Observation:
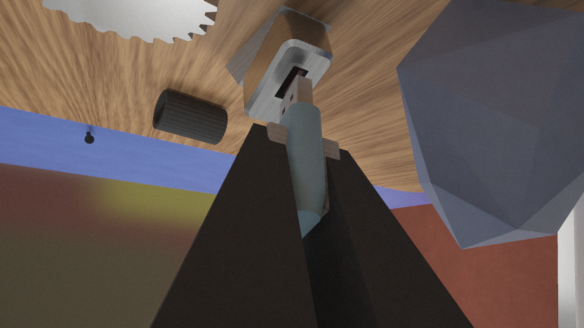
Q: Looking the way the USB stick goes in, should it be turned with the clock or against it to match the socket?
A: With it

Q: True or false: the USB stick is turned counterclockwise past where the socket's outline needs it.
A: True

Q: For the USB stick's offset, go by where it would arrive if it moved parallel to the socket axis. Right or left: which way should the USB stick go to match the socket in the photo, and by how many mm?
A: Left, 0.8 mm

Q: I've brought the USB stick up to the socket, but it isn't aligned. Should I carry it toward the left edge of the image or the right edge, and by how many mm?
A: The left edge, 0.8 mm

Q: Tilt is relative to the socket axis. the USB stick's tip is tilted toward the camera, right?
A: no

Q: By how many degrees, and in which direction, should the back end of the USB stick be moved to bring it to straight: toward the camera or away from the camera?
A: 3°, away from the camera

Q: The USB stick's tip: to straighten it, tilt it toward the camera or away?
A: Toward, by 3°.

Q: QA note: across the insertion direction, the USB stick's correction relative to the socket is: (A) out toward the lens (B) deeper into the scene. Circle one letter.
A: B

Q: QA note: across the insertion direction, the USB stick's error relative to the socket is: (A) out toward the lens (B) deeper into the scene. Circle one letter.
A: A

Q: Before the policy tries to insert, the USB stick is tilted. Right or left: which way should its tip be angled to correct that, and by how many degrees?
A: Left, 6 degrees

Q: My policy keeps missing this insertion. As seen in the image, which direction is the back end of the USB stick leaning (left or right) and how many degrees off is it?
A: Left, 6 degrees

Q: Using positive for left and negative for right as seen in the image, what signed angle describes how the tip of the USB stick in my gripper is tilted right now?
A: -6°
